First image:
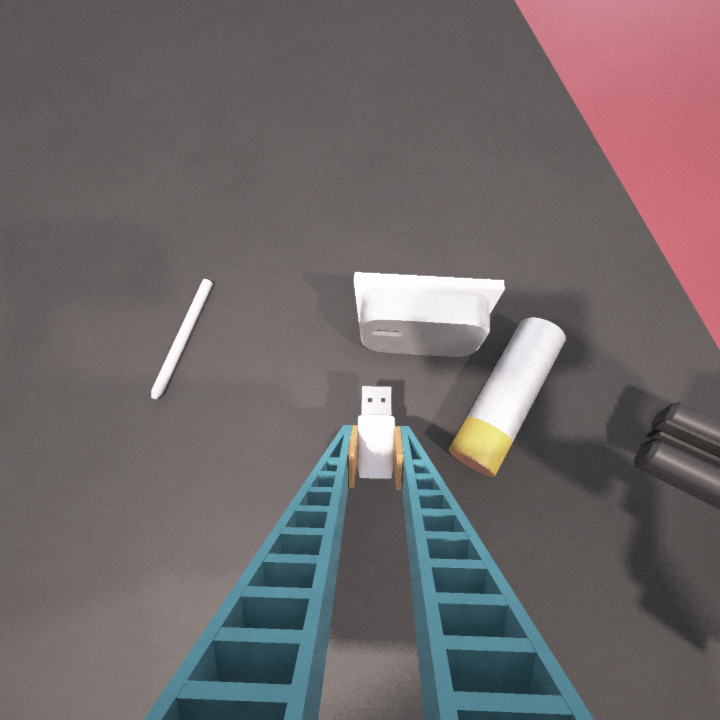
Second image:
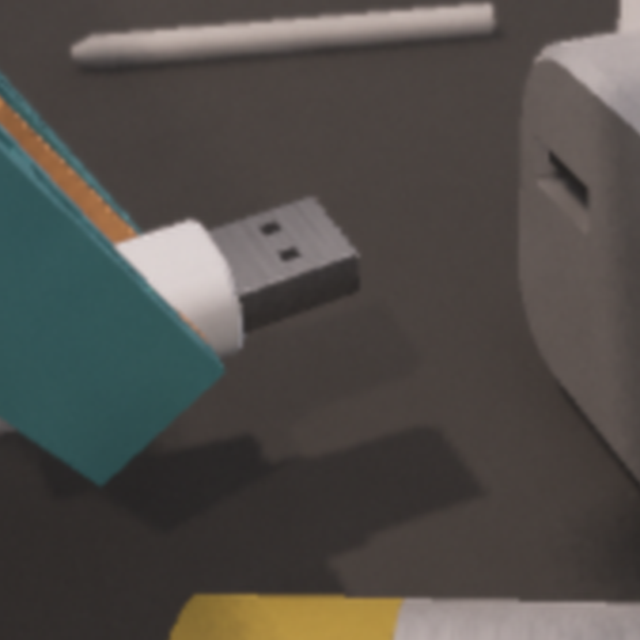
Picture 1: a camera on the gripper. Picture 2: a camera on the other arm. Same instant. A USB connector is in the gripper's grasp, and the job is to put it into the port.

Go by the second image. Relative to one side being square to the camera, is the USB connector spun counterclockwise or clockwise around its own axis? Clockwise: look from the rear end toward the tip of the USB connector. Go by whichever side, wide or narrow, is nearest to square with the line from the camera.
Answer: clockwise

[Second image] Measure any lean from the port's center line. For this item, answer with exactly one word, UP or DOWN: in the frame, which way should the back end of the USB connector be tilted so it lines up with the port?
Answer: UP

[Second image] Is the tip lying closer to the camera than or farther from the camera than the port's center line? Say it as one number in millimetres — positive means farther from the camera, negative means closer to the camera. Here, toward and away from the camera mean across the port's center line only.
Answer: 3.1

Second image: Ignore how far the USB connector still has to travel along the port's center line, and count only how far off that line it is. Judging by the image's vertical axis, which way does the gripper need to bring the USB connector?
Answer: Up

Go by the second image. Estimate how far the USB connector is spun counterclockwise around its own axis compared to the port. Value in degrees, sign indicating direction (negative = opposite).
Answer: -1

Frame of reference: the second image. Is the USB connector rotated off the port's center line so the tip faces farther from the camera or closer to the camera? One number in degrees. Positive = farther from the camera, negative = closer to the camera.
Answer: 0

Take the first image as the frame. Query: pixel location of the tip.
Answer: (376, 387)

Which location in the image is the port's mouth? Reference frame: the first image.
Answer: (386, 333)

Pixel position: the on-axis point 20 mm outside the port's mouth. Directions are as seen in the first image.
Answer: (383, 378)

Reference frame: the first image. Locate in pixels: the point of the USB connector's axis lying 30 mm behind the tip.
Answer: (375, 462)

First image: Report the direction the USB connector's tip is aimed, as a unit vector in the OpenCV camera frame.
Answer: [0.02, -0.98, 0.22]

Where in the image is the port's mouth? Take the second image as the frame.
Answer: (561, 184)

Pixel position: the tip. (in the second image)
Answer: (337, 242)

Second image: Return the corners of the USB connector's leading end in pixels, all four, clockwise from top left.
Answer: (313, 195), (358, 251), (362, 291), (317, 233)

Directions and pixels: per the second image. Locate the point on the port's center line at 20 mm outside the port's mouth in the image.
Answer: (377, 225)

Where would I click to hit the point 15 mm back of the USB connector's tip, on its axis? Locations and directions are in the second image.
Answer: (187, 294)

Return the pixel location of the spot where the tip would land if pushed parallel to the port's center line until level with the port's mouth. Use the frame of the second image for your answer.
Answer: (551, 194)

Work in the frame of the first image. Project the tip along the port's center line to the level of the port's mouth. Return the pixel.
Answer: (380, 335)
